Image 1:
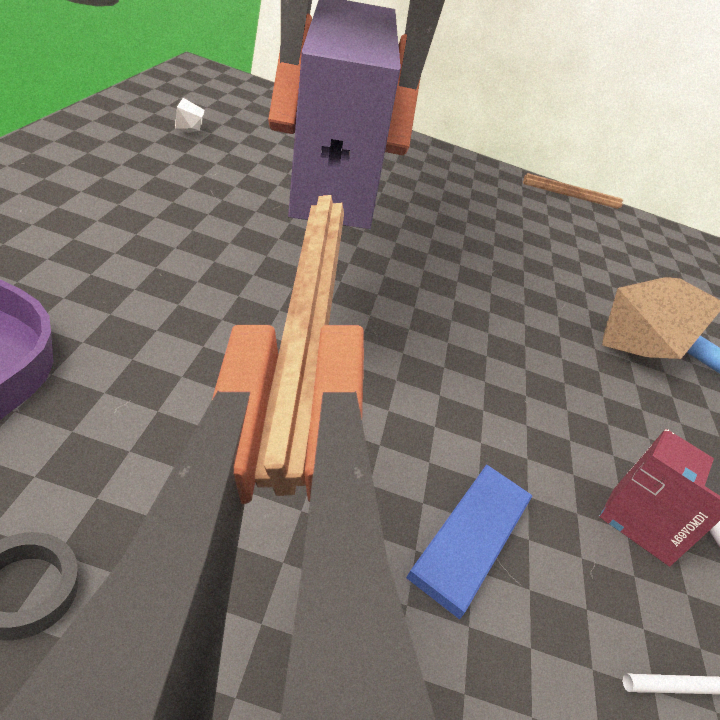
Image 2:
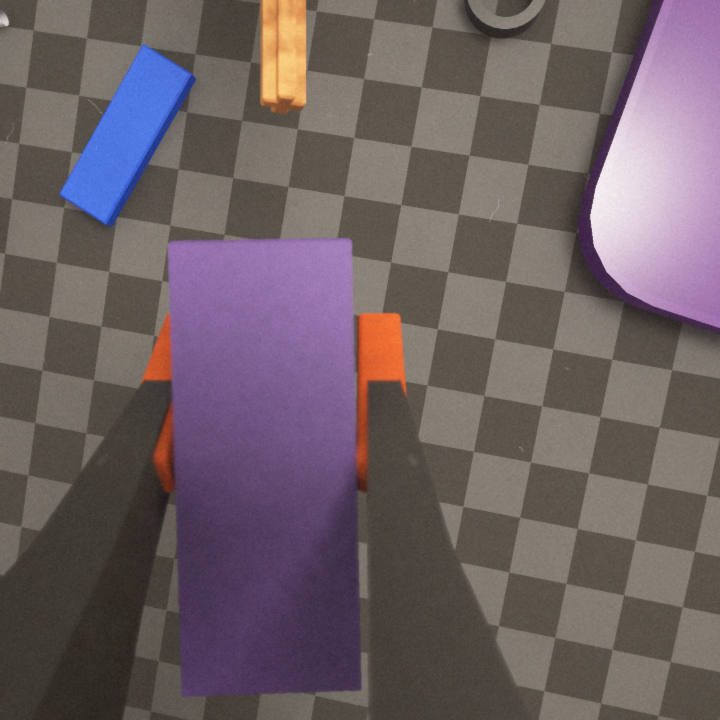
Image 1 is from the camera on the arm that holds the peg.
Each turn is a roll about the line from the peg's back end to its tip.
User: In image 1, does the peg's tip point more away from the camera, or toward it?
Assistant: Away

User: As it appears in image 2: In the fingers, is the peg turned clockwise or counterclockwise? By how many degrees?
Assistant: Clockwise, 7 degrees

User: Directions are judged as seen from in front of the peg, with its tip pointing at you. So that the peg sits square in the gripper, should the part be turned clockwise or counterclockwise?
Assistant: Counterclockwise
